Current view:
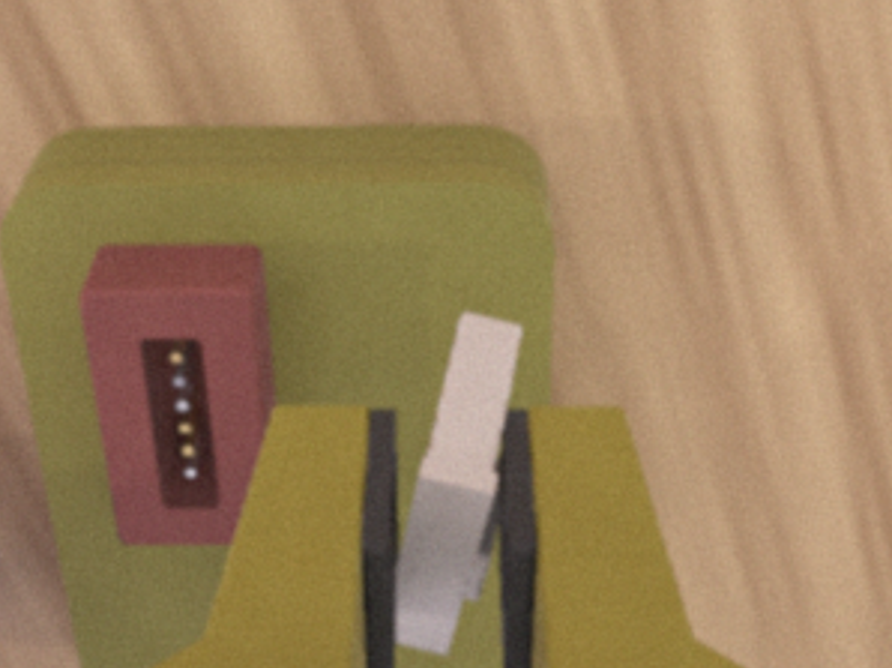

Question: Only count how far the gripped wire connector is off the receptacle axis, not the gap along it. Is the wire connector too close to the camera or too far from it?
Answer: Too close

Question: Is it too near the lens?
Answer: Yes

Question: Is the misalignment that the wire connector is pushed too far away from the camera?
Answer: No

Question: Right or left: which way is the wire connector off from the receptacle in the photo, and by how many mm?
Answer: Right, 24.5 mm

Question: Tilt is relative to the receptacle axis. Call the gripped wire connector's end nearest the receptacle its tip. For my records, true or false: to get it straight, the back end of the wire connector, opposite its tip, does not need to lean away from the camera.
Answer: True

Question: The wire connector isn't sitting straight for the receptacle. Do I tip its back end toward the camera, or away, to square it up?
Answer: Toward

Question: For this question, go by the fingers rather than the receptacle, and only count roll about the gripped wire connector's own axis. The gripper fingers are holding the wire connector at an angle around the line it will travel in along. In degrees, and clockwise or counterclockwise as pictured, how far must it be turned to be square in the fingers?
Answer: 10 degrees, counterclockwise

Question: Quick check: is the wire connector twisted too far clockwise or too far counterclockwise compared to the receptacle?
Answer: clockwise

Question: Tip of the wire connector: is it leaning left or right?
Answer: Right.

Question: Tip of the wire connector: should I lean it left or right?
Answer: Left.
